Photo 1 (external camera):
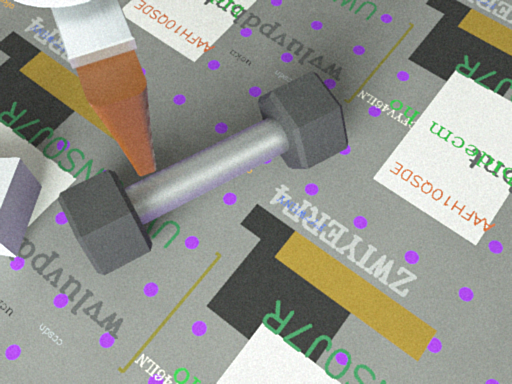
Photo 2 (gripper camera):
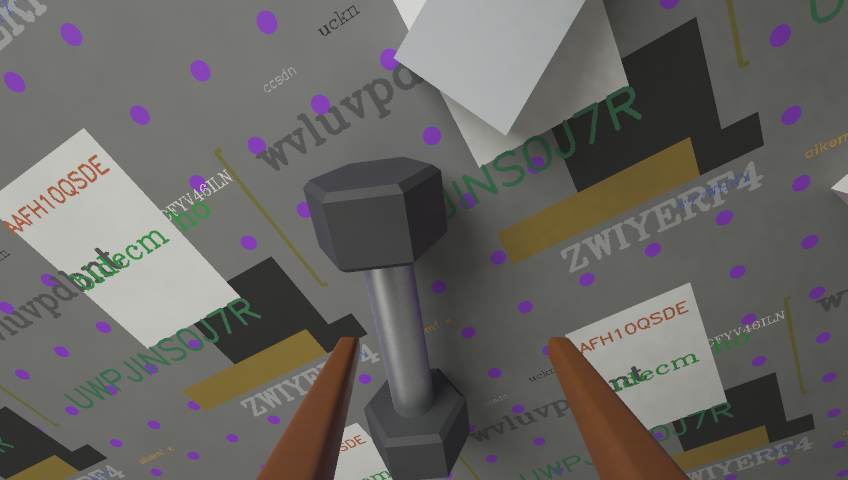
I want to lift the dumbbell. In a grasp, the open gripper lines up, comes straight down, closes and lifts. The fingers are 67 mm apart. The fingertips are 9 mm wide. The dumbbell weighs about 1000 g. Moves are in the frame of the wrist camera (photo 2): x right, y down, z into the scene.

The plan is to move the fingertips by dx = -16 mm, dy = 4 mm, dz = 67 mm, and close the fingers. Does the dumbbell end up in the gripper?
Yes.

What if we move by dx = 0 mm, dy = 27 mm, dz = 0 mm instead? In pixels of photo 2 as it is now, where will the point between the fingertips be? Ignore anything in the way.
[454, 420]

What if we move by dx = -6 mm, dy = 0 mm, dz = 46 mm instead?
[433, 317]

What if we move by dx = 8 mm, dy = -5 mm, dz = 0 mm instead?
[477, 331]

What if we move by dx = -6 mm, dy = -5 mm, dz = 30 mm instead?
[435, 314]

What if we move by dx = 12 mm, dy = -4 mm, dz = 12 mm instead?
[482, 326]

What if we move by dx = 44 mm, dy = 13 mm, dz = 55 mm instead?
[532, 338]
